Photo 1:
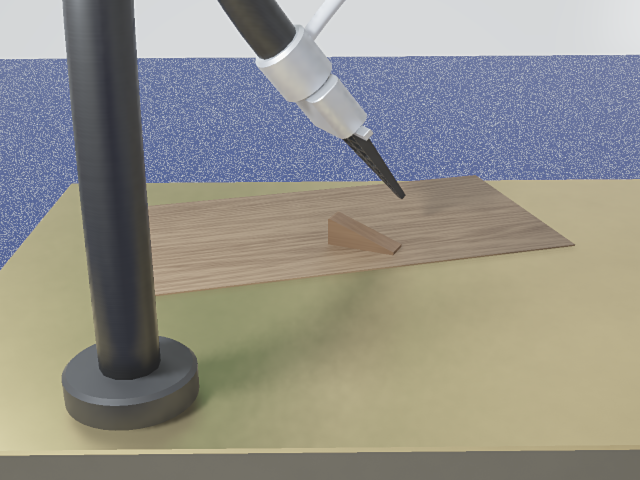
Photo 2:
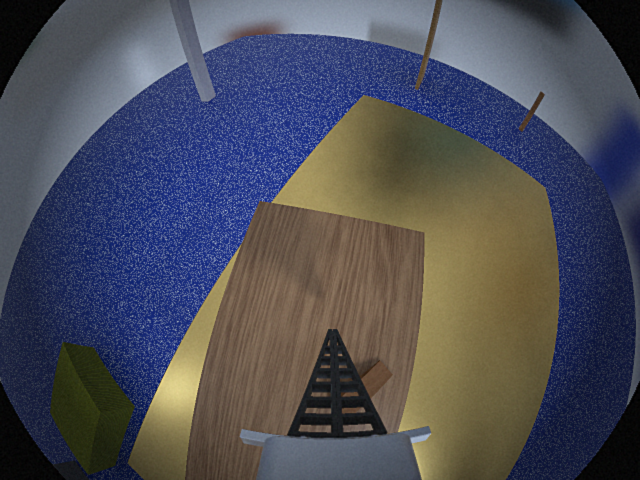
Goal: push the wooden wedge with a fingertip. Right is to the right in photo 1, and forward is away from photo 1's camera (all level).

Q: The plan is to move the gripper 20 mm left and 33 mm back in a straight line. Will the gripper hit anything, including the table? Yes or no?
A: No
